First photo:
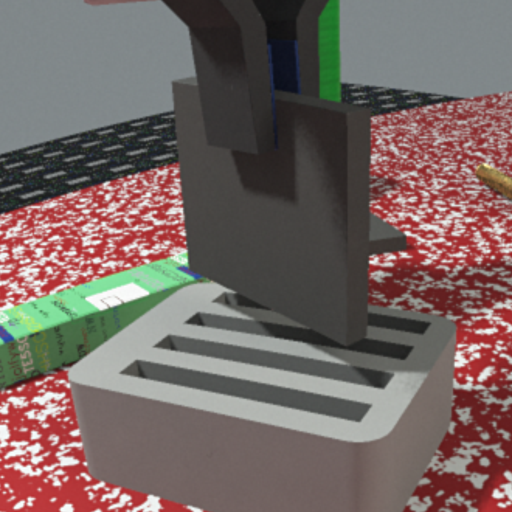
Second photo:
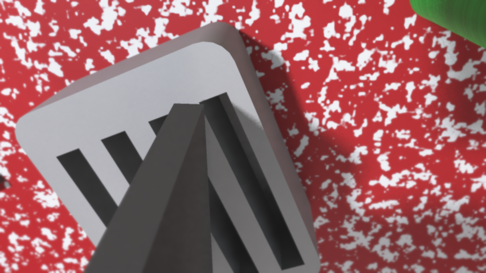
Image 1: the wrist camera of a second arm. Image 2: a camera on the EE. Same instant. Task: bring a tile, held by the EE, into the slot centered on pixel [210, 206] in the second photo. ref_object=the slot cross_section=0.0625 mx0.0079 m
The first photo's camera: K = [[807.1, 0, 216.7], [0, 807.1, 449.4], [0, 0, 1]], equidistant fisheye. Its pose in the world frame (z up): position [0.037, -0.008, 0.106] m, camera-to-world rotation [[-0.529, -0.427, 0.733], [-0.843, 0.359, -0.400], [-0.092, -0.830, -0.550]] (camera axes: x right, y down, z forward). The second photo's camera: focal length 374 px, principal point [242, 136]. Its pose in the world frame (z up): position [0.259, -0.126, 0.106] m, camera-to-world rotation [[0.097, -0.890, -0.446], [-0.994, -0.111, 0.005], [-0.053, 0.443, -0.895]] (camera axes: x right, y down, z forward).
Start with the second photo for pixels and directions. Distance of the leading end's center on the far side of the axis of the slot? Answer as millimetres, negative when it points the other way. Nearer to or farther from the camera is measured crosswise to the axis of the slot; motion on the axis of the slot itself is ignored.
-5.3
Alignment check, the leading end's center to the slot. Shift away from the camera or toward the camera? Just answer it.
away
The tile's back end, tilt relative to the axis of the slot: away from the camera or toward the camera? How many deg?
away, 3°
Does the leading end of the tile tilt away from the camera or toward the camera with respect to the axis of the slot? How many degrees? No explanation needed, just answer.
toward, 3°
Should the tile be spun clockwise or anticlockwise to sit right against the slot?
anticlockwise
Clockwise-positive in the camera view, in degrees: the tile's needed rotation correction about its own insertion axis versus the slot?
-23°
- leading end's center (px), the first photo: [269, 300]
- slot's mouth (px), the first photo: [293, 333]
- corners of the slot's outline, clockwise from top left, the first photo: [183, 323], [197, 311], [414, 346], [404, 360]
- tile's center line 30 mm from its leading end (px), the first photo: [265, 189]
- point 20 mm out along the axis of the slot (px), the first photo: [289, 260]
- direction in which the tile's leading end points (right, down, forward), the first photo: [0.07, 0.80, 0.59]
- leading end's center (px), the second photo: [196, 207]
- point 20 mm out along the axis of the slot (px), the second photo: [199, 255]
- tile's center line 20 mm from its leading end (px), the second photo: [181, 265]
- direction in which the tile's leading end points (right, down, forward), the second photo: [0.06, -0.49, 0.87]
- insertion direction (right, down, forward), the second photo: [0.05, -0.44, 0.89]
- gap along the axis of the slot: 8.4 mm
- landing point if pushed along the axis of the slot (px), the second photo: [201, 189]
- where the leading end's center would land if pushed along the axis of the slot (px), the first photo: [271, 329]
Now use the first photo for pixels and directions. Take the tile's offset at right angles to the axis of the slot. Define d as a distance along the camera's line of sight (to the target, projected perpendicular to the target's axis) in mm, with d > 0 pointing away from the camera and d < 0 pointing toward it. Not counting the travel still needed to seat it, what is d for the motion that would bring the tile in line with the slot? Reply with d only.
-3.1
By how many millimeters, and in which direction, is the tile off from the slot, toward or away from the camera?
3.1 mm away from the camera
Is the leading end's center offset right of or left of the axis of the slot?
left
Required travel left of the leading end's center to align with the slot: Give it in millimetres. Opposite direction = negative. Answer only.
-5.6
